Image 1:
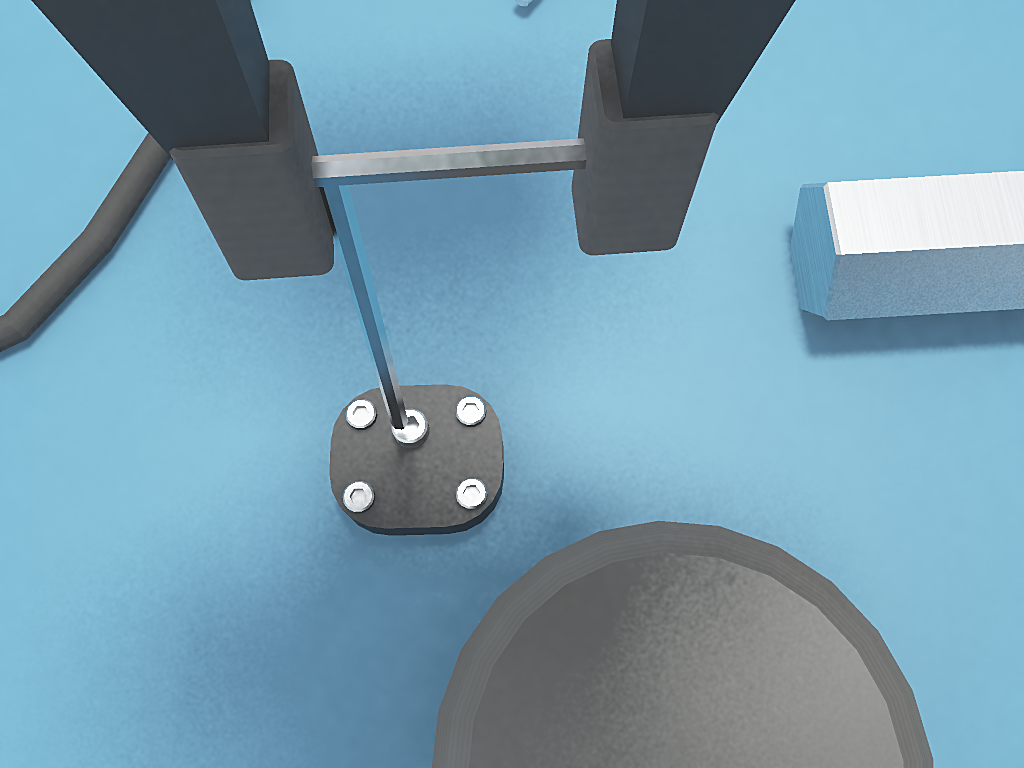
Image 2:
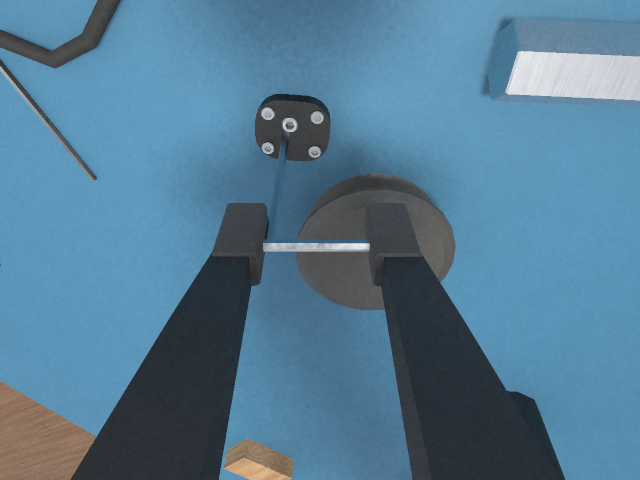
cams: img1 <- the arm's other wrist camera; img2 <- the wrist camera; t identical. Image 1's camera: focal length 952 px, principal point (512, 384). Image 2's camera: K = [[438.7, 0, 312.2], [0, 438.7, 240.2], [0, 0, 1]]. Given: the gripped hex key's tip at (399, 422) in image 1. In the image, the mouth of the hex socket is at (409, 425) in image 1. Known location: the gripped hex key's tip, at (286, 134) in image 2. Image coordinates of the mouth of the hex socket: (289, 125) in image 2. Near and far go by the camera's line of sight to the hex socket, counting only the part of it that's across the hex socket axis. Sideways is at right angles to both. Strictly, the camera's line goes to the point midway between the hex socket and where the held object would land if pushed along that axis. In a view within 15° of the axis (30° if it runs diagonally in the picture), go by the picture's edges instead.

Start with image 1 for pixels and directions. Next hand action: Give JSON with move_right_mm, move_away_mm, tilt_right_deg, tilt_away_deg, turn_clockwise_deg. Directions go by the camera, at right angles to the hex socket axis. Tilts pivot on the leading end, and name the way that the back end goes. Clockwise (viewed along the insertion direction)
{"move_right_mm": 1.3, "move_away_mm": 0.7, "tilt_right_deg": -3, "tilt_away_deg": -2, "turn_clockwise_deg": 4}
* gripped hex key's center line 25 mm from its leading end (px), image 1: (383, 363)
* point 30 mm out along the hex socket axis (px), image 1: (383, 365)
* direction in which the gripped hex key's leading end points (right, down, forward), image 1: [-0.01, 0.38, 0.92]
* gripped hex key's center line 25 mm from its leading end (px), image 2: (281, 162)
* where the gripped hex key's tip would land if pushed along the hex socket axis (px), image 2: (287, 128)
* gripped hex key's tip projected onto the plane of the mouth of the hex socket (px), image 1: (403, 431)

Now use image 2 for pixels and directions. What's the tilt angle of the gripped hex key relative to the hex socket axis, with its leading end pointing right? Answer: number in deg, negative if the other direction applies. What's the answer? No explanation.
-2

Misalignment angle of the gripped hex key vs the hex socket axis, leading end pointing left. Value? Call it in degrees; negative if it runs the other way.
+2
